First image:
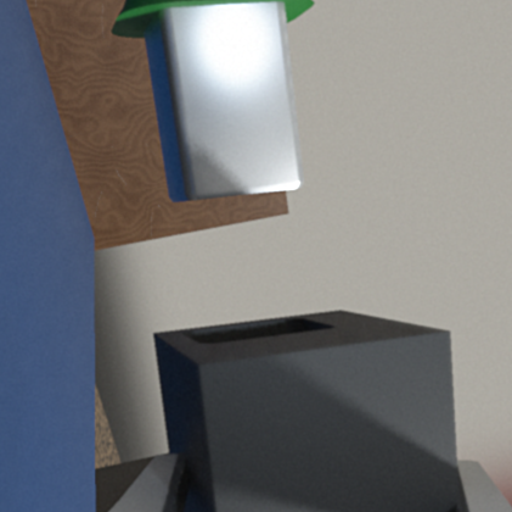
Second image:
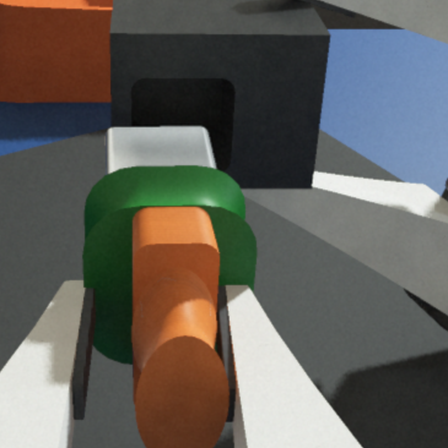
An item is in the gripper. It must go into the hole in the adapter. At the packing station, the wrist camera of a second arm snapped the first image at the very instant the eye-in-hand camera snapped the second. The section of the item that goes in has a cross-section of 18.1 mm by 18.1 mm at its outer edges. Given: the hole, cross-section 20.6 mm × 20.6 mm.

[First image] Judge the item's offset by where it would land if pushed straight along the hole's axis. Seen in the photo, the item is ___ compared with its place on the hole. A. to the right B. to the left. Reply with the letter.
B
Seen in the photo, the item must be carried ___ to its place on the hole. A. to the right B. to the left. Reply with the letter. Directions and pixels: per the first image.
A
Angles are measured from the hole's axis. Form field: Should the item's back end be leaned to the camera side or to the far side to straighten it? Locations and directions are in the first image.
The back end should be leaned 3° to the far side.
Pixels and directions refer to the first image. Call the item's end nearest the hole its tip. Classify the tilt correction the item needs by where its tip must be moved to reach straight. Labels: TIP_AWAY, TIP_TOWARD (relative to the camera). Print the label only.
TIP_TOWARD
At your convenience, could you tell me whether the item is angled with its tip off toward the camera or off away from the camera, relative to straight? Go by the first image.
Away
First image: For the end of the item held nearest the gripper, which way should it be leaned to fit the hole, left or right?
right
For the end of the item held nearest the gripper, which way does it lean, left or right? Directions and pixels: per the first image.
left
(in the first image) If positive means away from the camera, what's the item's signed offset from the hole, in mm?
+5.5 mm
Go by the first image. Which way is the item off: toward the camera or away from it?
Away from the camera, 5.5 mm.
